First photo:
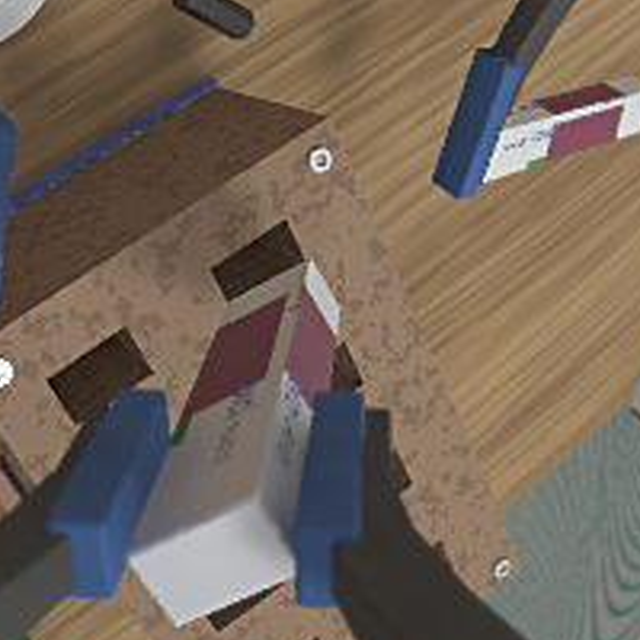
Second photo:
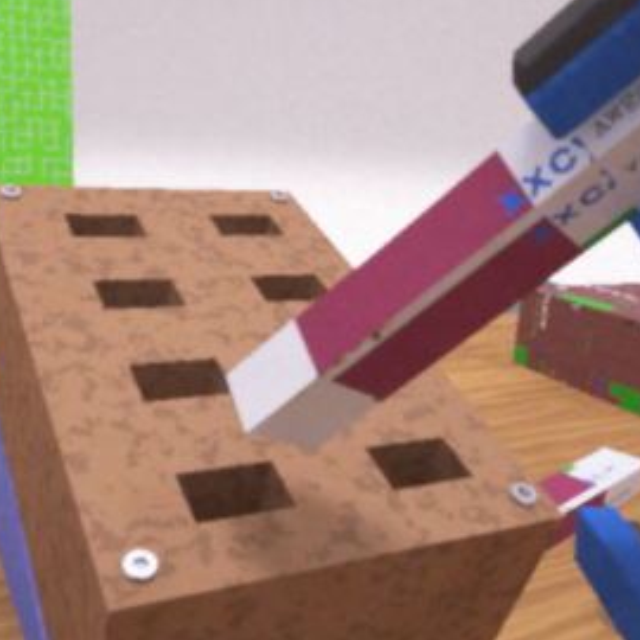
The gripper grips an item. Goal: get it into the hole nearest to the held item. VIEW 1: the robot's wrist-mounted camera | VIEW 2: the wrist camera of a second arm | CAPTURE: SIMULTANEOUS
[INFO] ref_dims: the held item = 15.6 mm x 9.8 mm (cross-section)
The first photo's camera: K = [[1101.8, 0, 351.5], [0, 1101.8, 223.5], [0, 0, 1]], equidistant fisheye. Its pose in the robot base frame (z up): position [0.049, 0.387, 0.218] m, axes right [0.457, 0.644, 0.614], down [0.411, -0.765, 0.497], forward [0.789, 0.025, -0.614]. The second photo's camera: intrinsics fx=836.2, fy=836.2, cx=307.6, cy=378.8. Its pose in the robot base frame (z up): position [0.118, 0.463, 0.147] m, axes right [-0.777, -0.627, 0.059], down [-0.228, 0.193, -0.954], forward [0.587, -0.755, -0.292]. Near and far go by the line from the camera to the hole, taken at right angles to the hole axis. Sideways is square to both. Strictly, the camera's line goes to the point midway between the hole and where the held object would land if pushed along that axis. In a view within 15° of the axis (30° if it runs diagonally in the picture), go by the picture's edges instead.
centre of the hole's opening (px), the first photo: (260, 268)
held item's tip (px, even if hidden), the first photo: (284, 304)
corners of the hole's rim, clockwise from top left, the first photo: (209, 269), (285, 218), (308, 266), (235, 317)
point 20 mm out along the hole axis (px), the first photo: (316, 299)
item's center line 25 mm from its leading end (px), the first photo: (269, 359)
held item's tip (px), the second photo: (270, 416)
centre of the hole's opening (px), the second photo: (235, 490)
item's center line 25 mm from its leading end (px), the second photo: (398, 315)
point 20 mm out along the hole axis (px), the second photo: (259, 389)
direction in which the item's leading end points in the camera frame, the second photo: [-0.71, 0.56, 0.42]
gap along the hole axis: 13.9 mm
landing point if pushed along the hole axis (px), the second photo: (253, 483)
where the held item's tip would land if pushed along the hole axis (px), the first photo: (247, 281)
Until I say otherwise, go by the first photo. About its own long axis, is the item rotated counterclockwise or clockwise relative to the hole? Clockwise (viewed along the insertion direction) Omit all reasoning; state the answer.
counterclockwise
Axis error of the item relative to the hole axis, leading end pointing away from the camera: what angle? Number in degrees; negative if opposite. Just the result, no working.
27.9
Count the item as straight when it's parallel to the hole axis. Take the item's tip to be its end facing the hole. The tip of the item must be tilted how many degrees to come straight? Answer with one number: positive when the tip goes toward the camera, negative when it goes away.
+27.9°
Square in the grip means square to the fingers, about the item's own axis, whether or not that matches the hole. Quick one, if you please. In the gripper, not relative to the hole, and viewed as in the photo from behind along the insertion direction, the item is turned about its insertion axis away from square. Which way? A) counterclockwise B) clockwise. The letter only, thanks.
A
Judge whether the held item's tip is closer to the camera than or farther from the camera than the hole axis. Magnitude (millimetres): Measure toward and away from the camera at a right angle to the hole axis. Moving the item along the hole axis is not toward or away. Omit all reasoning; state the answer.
0.8 mm closer
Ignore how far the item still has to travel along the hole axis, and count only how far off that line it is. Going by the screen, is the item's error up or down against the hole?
The error is down on the screen.
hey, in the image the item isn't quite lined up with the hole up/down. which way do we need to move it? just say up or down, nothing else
up
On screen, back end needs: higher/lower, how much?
Higher, 18.3°
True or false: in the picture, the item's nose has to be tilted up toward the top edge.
False
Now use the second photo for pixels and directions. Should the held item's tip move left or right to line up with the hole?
left
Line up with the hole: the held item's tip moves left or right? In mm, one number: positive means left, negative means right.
2.4
